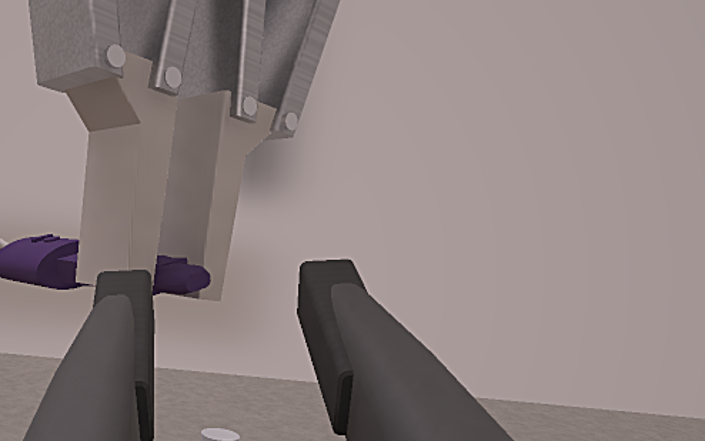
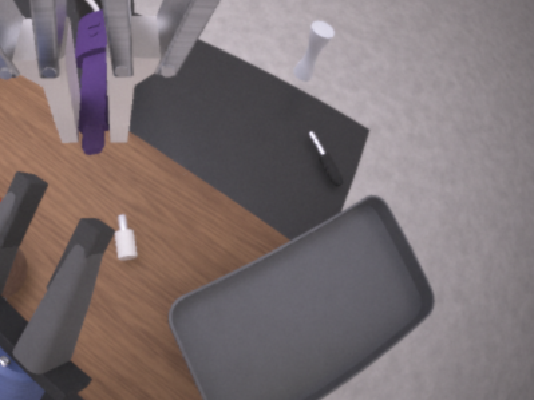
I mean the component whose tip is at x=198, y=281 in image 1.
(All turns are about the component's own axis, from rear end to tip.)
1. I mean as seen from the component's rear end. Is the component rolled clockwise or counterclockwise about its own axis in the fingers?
clockwise
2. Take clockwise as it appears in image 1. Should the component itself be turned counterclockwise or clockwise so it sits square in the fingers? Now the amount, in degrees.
clockwise, 20 deg
